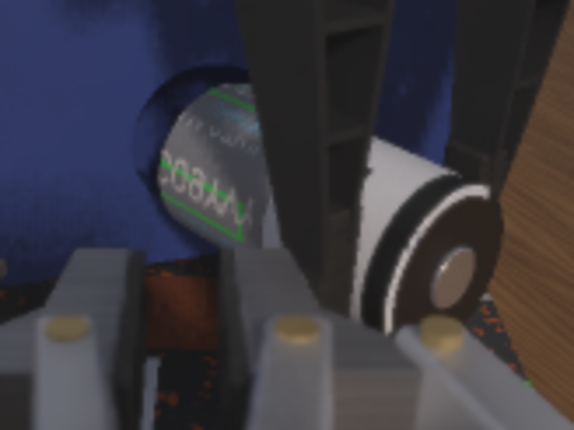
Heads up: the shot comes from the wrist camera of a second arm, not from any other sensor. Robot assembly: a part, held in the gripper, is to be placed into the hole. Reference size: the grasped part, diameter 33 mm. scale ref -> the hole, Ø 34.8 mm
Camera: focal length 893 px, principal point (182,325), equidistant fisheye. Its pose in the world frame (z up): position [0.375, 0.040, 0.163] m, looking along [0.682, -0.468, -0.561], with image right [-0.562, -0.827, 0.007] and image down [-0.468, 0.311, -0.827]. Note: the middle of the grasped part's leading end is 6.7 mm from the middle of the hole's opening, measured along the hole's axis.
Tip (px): (220,157)
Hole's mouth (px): (208,139)
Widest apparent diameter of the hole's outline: 158 px
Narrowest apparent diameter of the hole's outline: 137 px
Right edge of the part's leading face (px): (277,139)
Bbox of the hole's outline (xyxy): [132, 63, 281, 210]
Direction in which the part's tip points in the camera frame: [-0.61, -0.45, 0.65]
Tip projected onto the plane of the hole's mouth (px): (210,145)

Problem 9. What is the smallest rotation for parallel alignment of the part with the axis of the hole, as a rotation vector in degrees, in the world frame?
[0, 0, -20]

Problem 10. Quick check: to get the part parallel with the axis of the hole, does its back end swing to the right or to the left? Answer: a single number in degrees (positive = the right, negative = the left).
-20.3

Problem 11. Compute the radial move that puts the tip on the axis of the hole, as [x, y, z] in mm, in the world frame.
[0.1, 0.4, 1.5]

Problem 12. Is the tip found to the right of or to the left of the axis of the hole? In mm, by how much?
0 mm

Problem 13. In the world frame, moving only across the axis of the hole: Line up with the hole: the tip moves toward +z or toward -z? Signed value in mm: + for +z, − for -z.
2

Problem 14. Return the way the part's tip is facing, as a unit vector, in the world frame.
[1.00, 0.06, 0.00]
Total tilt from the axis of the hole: 20.3°
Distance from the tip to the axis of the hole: 2 mm
